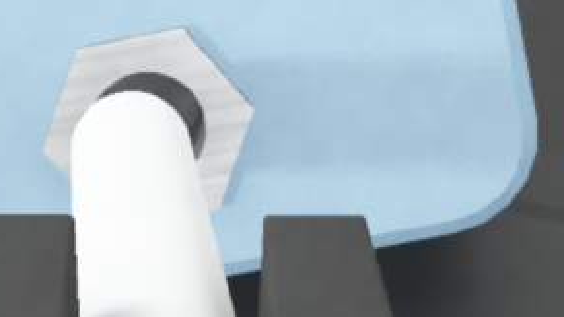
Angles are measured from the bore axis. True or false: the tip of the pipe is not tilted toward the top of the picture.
False
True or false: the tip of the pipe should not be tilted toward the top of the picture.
True
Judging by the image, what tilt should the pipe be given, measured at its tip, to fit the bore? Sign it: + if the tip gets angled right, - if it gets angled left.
4°
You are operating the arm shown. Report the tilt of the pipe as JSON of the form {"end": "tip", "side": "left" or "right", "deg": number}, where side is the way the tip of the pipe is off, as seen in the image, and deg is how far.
{"end": "tip", "side": "left", "deg": 4}
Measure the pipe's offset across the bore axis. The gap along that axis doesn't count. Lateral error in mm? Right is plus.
-1.5 mm
